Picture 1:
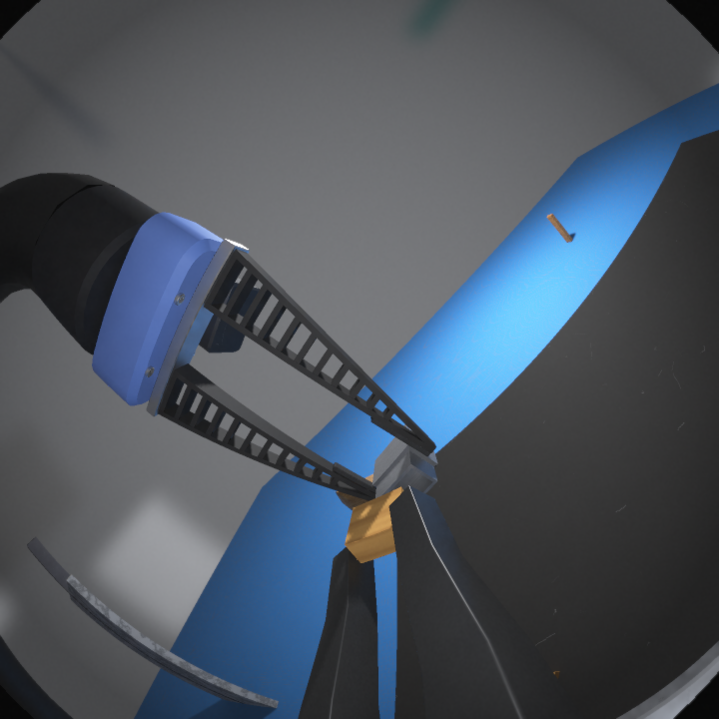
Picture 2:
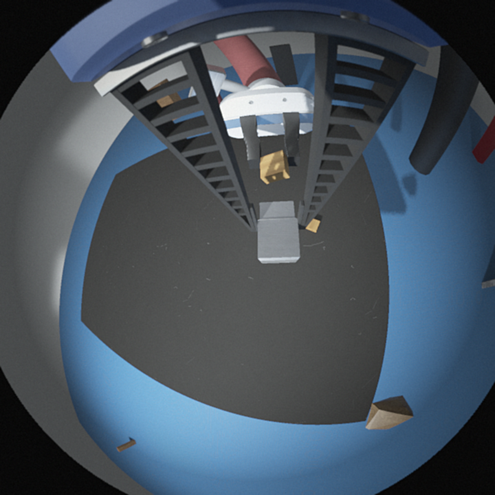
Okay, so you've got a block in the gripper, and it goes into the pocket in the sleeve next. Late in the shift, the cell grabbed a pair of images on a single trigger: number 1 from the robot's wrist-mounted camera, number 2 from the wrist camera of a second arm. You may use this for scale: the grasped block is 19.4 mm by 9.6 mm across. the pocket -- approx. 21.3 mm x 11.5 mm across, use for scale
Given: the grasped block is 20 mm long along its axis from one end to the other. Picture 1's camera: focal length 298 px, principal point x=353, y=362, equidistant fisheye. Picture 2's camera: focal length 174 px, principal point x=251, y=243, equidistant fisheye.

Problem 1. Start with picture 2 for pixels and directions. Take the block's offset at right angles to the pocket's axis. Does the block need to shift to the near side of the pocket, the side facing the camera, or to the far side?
far
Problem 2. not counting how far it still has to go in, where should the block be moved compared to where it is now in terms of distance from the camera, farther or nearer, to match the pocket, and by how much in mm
farther, 11 mm
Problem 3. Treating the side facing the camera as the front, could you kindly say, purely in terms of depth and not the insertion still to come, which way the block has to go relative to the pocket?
Toward the back
